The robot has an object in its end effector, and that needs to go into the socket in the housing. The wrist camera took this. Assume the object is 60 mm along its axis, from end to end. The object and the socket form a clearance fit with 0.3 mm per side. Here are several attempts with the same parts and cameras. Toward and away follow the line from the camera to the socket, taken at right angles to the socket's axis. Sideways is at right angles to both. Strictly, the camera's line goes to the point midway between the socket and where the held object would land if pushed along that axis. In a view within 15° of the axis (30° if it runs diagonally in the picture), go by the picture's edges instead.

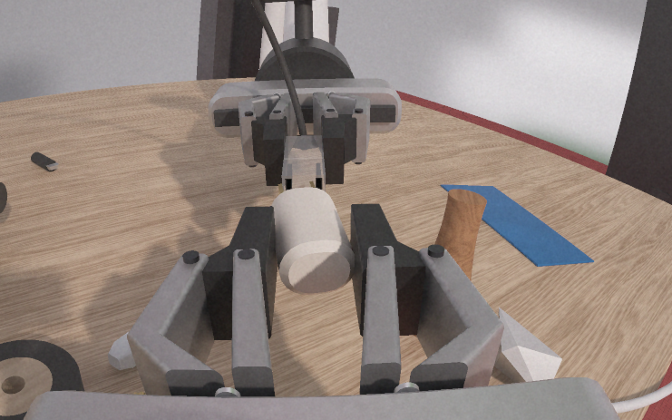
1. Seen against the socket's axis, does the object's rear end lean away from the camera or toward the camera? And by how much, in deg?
0°
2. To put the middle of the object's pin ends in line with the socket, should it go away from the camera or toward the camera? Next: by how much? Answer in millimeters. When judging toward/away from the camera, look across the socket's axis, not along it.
1.3 mm away
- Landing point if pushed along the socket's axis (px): [296, 183]

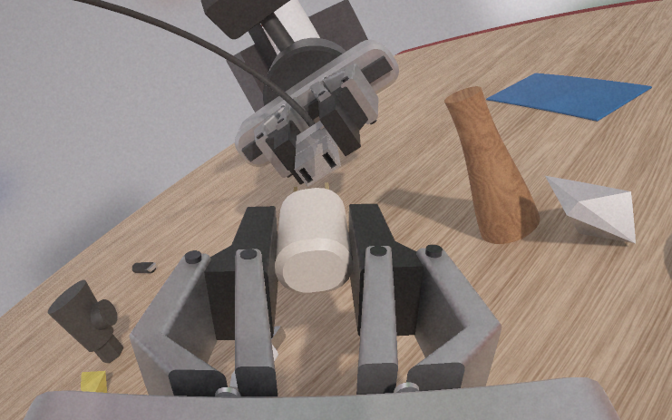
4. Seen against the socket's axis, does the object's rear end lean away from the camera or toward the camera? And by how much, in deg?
0°
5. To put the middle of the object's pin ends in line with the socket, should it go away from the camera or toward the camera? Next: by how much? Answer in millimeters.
1.8 mm toward
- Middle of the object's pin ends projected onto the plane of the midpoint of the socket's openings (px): [311, 171]

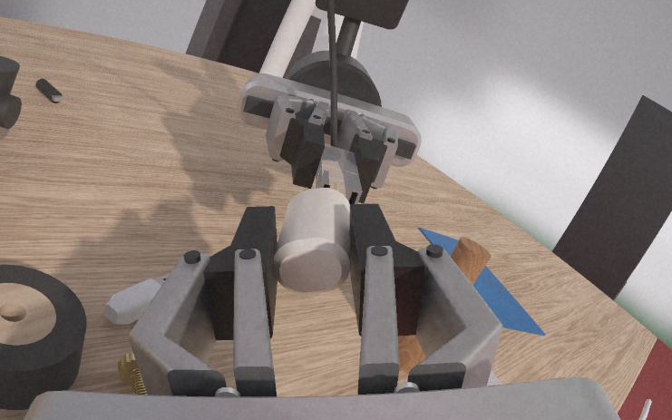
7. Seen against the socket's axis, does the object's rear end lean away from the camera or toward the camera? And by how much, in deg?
1° toward
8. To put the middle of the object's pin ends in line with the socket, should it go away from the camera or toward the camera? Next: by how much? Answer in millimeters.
7.5 mm away
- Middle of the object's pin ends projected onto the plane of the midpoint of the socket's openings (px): [321, 181]

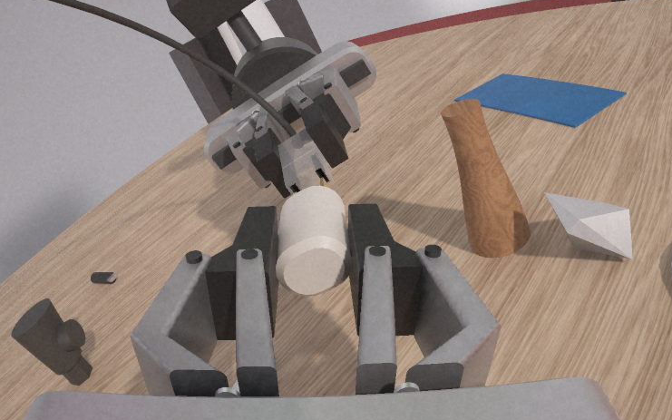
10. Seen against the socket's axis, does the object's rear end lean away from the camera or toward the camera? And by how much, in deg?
3° toward
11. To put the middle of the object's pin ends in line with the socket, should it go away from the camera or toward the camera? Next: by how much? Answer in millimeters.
0.2 mm away
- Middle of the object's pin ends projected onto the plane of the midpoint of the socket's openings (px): [309, 183]

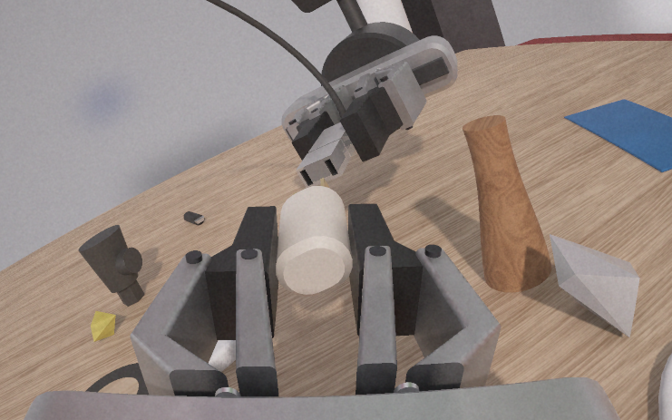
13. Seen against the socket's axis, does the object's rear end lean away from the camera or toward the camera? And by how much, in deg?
11° toward
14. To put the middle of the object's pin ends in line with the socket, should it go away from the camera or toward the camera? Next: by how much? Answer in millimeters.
0.8 mm toward
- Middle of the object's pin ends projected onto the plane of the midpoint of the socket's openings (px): [320, 175]

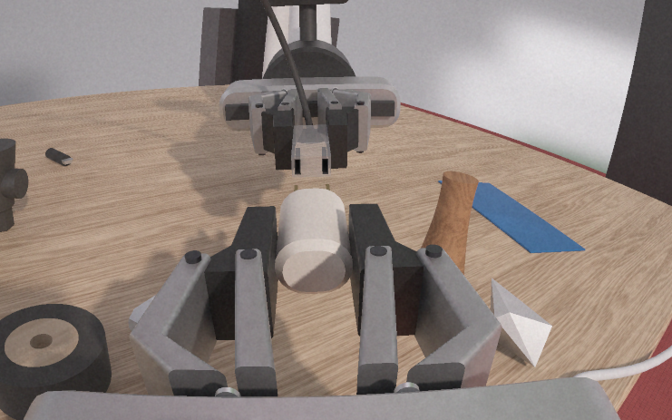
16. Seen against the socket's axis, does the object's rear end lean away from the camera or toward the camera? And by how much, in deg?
0°
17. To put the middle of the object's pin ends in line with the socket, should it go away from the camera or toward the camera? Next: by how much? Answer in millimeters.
0.0 mm
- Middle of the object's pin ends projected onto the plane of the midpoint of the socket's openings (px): [311, 166]

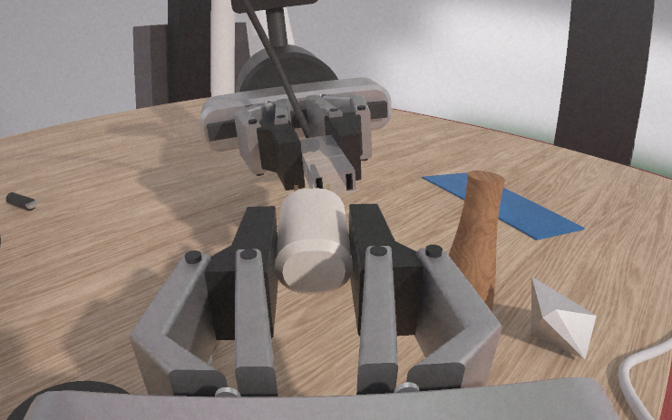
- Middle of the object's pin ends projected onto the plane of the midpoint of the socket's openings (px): [310, 188]

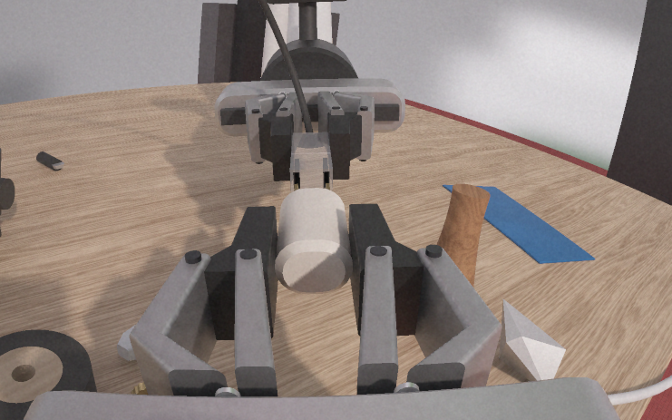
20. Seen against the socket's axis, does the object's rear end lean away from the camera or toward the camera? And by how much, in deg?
0°
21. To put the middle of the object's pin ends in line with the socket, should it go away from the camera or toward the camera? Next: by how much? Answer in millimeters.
0.1 mm toward
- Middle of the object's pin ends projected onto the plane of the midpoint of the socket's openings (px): [311, 180]
